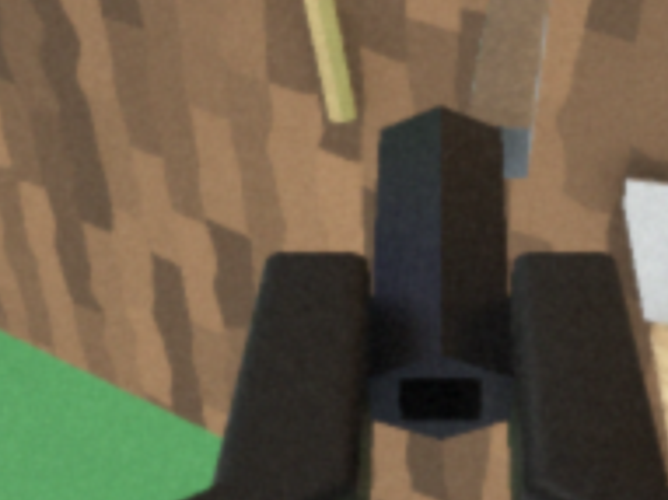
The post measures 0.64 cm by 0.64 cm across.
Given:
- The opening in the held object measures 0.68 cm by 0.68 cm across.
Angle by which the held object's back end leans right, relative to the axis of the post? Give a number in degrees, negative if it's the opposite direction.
+9
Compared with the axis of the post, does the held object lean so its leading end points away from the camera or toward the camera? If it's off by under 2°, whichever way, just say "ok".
Toward
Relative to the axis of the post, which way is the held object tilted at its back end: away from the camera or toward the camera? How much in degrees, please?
Away, 8°
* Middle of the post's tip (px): (496, 151)
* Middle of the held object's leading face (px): (440, 150)
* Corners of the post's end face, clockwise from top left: (463, 123), (530, 128), (527, 179), (463, 173)
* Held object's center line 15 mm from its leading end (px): (440, 278)
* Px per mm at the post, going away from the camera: 7.9
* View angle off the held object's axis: 49°
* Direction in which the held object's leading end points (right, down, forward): [0.00, -0.73, 0.69]
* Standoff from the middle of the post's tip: 1.4 mm
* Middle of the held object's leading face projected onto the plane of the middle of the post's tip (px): (442, 141)
